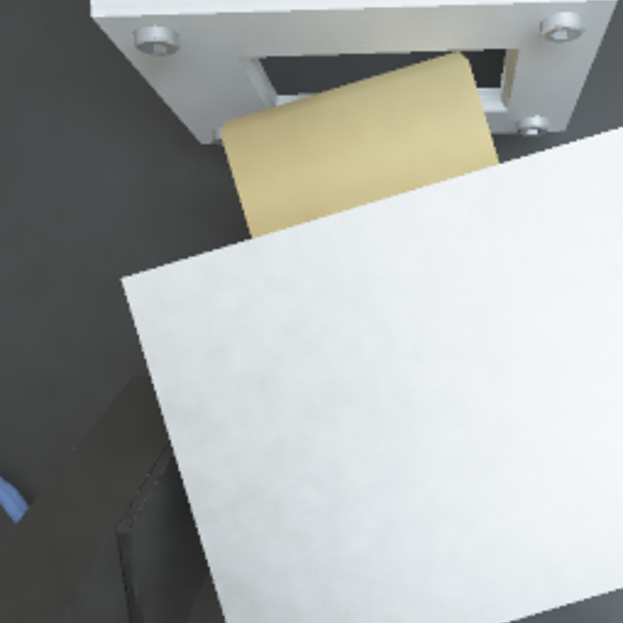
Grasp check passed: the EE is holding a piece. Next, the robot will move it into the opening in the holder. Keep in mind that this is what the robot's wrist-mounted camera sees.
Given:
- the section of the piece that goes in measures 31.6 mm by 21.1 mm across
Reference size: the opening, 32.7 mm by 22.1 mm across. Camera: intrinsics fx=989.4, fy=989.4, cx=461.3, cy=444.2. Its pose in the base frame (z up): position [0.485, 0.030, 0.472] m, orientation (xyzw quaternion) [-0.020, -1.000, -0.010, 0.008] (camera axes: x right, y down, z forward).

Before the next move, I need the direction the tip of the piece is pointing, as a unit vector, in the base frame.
[0.25, -0.97, -0.01]

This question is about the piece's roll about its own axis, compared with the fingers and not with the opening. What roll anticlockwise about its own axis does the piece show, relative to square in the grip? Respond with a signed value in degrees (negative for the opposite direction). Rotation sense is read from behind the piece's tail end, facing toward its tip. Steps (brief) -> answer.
Across its tip, its midline runs from (242, 145) to (458, 80)
Square in the fingers, that would run from (242, 145) to (458, 80)
So it's rolled about 0°
So: 0

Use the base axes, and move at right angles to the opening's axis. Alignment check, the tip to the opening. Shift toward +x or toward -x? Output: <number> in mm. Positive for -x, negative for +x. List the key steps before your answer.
Move to the right ≈ 4.8 mm, along [-1.00, 0.00, -0.07]
Move away from the viewer ≈ 2.1 mm, along [0.07, 0.00, -1.00]
x: 4.8 × -1.0 + 2.1 × 0.07 = -4.7 mm
So: 4.7

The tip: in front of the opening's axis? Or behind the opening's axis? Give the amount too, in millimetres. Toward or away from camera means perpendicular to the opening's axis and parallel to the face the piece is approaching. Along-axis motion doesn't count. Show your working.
Tip at (350, 112), opening at (385, 86)
Gap along the axis ≈ 4.1 mm
Pushed straight in, it lands at (349, 81)
Its miss has a component of 5.5 px toward the viewer
Scale that way ≈ 2.59 px/mm
Offset = 5.5 / 2.59 = 2.1 mm
So: In front, 2.1 mm

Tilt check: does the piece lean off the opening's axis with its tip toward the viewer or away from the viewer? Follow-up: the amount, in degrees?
Away, 1°

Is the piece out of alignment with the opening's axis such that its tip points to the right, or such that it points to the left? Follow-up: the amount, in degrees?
Left, 14°

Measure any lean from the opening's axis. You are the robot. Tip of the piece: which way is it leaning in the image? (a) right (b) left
b

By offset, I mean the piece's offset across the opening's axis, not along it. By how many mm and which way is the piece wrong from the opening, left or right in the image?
4.8 mm left

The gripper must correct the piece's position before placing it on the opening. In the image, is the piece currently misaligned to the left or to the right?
To the left

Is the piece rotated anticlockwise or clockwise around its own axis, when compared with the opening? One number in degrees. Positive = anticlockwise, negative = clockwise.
1

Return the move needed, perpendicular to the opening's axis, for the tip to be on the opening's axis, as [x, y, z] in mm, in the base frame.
[-4.6, 0.0, -2.4]
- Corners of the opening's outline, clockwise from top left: (247, 60), (511, 51), (501, 108), (278, 116)
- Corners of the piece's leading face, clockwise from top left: (224, 121), (458, 51), (458, 104), (257, 165)
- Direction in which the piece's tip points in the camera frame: [-0.29, -0.96, -0.01]
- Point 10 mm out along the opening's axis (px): (388, 160)
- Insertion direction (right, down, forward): [-0.04, -1.00, -0.02]
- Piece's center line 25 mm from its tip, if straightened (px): (358, 301)
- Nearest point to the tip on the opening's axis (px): (386, 117)
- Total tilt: 14°
